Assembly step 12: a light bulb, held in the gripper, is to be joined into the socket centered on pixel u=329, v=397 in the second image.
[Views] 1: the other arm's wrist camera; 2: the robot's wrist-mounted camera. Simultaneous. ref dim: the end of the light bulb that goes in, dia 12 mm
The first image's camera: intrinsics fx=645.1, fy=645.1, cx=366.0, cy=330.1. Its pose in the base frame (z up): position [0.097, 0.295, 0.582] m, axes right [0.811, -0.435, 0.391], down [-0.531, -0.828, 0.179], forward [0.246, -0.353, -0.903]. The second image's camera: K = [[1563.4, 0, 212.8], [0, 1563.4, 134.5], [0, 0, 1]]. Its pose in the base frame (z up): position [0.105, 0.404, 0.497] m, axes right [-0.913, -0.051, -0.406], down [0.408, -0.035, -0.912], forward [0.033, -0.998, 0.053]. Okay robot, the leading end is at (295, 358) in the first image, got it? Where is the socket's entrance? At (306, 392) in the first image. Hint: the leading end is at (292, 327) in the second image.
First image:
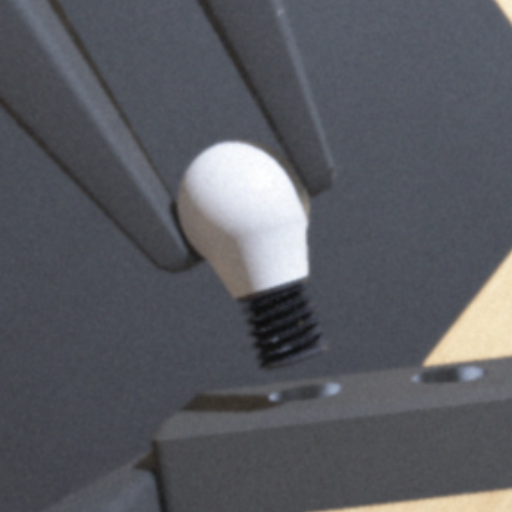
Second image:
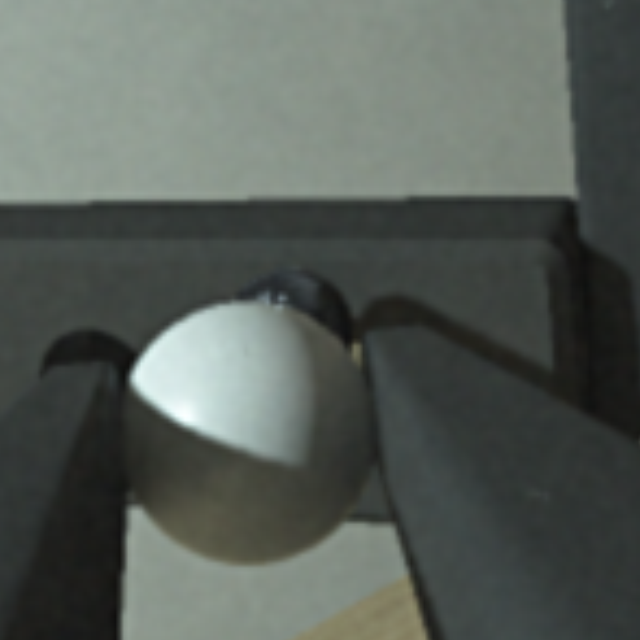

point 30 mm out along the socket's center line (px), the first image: (283, 221)
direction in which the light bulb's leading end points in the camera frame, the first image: [0.30, 0.94, 0.14]
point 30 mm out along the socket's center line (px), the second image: (219, 545)
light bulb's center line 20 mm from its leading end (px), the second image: (257, 409)
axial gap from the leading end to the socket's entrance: 7.7 mm
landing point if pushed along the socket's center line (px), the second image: (318, 298)
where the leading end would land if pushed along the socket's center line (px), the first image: (301, 405)
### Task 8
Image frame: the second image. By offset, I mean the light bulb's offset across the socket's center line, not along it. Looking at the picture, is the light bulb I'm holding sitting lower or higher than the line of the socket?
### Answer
higher
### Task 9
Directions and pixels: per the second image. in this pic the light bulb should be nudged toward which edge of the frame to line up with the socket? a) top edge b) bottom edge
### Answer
b
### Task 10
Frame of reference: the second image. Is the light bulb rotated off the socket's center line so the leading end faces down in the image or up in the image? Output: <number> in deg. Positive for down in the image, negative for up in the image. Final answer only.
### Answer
3
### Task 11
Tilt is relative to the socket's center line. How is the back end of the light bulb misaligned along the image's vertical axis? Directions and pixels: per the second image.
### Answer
Tilted up
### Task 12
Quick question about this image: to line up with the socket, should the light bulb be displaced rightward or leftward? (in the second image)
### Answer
It should be displaced rightward.
